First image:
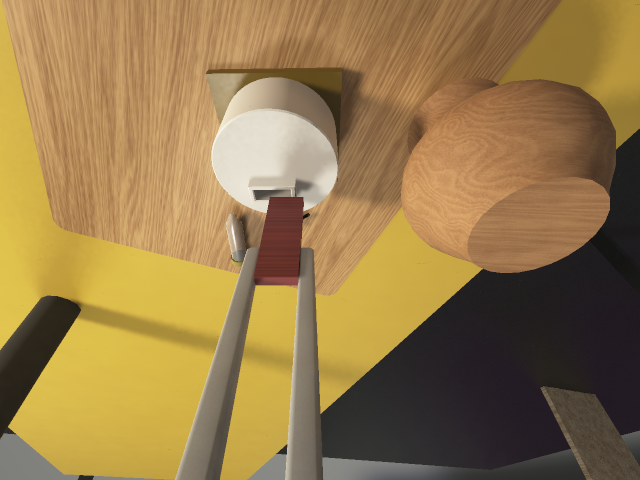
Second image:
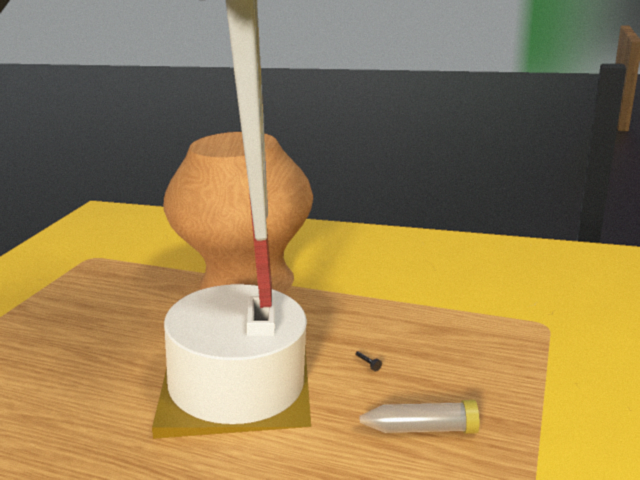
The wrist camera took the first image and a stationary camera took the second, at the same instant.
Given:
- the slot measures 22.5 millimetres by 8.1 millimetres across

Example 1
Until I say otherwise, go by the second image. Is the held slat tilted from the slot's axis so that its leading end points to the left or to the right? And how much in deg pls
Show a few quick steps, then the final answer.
Leading end at [266, 297]
30 mm back along its center line: [261, 247]
If it were straight, that would be at [267, 247]
The difference has a component of 5.4 px to the left
At about 1.93 px/mm, that's 5.4 / 1.93 = 2.8 mm
Its tail end leans asin(2.8 / 30) = 5° that way, so its leading end points to the right
Answer: 5 degrees right
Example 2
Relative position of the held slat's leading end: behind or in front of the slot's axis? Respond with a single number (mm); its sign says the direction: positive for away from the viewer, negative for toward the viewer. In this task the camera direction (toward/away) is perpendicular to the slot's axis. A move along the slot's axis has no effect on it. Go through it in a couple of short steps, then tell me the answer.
The second image: leading end at [266, 297], slot at [261, 308]
The first image: leading end at [287, 200], slot at [272, 195]
Let g be the gap along the axis, d the offset away from the second image's camera, and s the offset to the right in the second image
s ≈ 2.6 mm
In the second image it looks 6.0 mm out along the axis: 0.86 g + 0.51 d = 6.0
In the first image it looks 9.0 mm across the axis (right is positive): 0.97 d + 0.24 s = 9.0
Solving: g = 1.9 mm, d = 8.6 mm
Answer: +8.6
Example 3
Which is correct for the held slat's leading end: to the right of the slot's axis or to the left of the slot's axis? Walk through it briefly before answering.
Leading end at [266, 297], slot at [261, 308]
Gap along the axis ≈ 1.8 mm
Pushed straight in, it lands at [266, 300]
Its miss has a component of 4.9 px to the right
Scale that way ≈ 1.88 px/mm
Offset = 4.9 / 1.88 = 2.6 mm
Answer: right
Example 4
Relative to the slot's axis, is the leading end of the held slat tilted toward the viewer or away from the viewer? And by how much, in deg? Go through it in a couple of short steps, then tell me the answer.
If it were straight, the held slat would be seen about 60° from end-on
It's seen about 60° from end-on
Its tail end leans 60 - 60 = 0°
Answer: 0 degrees
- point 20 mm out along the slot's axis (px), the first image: [269, 218]
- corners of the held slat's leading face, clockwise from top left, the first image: [269, 196], [303, 196], [303, 204], [271, 204]
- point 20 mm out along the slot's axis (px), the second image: [261, 275]
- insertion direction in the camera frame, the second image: [-0.05, 0.91, 0.42]
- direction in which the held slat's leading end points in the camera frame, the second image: [0.04, 0.90, 0.43]
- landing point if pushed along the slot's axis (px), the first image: [287, 198]
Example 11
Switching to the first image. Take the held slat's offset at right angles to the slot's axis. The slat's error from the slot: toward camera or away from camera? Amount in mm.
Away from camera, 0.8 mm.
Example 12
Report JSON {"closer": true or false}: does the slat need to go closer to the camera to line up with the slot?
{"closer": true}
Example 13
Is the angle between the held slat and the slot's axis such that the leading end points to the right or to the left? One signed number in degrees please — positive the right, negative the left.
+1
